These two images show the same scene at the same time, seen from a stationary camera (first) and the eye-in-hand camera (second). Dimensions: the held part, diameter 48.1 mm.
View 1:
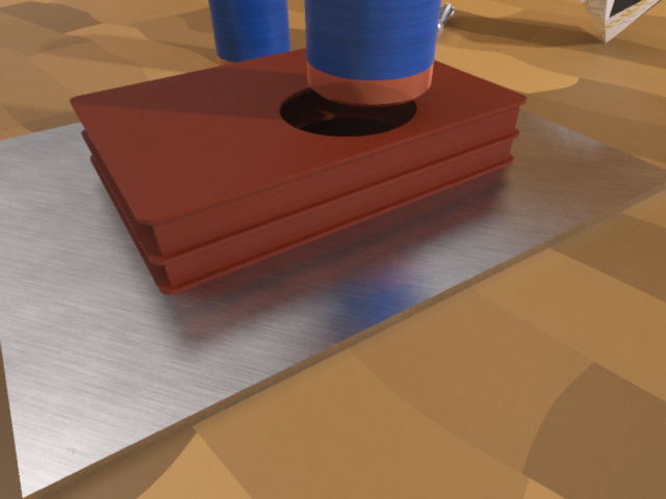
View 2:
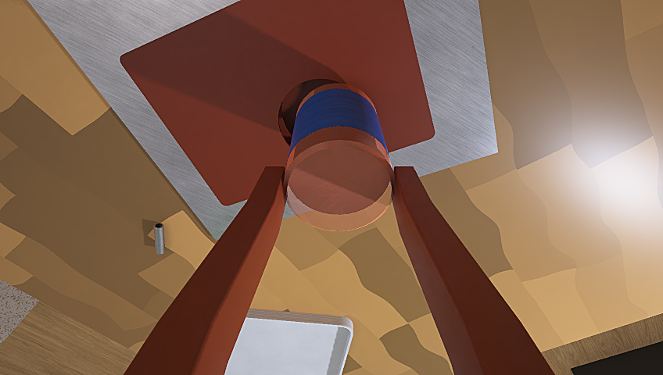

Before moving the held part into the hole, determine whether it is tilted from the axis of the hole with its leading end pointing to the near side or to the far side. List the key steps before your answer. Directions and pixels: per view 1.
If it were straight, the held part would be seen about 70° from end-on
It's seen about 68° from end-on
Its tail end leans 70 - 68 = 2° to the near side, so its leading end points to the far side
Final answer: Far side

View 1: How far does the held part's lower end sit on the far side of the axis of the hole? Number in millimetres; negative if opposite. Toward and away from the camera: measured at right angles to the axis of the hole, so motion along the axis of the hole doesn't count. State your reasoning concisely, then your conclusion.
View 1: leading end at (368, 83), hole at (347, 106)
View 2: leading end at (336, 122), hole at (321, 122)
Let g be the gap along the axis, d the offset away from view 1's camera, and s the offset to the right in view 1
s ≈ 8.1 mm
In view 1 it looks 8.7 mm out along the axis: 0.92 g + 0.38 d - 0.01 s = 8.7
In view 2 it looks -1.2 mm out along the axis: 0.39 g - 0.92 d + 0.11 s = -1.2
Solving: g = 7.3 mm, d = 5.4 mm
Final answer: 5.4

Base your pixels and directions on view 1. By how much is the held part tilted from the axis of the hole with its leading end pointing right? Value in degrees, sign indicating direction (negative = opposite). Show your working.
Leading end at (368, 83)
20 mm back along its center line: (371, 30)
If it were straight, that would be at (369, 29)
The difference has a component of 1.3 px right
At about 2.72 px/mm, that's 1.3 / 2.72 = 0.5 mm
Its tail end leans asin(0.5 / 20) = 1° that way, so its leading end points left
Final answer: -1
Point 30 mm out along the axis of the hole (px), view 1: (347, 26)
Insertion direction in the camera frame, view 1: [0.02, 0.79, 0.61]
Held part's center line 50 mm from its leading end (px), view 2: (338, 166)
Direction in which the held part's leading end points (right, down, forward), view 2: [-0.02, -0.58, 0.81]
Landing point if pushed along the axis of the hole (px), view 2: (336, 117)
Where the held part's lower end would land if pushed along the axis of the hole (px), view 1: (368, 101)
